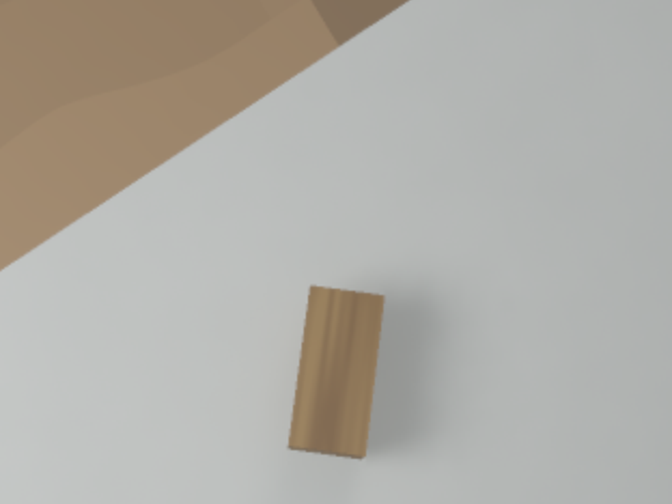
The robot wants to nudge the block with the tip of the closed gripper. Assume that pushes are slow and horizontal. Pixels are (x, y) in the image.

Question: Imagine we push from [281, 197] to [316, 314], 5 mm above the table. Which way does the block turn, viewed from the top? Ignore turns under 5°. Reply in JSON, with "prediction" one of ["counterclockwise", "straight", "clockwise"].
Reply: {"prediction": "straight"}
